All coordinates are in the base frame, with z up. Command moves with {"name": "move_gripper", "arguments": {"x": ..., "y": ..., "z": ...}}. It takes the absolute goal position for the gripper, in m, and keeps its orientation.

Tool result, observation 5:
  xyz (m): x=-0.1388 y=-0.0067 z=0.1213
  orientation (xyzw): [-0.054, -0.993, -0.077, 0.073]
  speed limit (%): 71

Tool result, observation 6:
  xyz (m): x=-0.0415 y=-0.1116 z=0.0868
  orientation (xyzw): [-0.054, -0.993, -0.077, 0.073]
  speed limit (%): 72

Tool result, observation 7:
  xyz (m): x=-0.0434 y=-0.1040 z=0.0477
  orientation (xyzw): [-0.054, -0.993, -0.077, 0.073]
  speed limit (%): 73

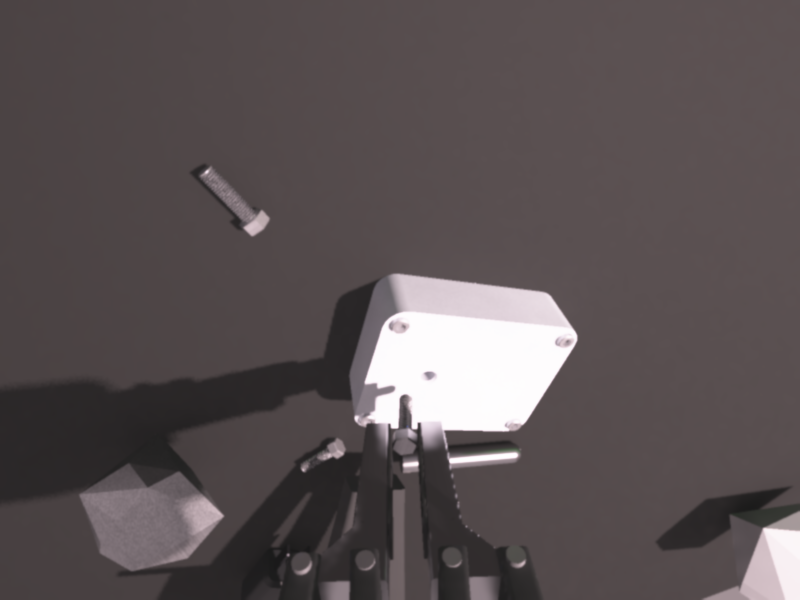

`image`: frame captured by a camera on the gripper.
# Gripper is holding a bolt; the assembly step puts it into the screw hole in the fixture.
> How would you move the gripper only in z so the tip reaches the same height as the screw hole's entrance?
{"name": "move_gripper", "arguments": {"x": -0.0434, "y": -0.1040, "z": 0.0410}}
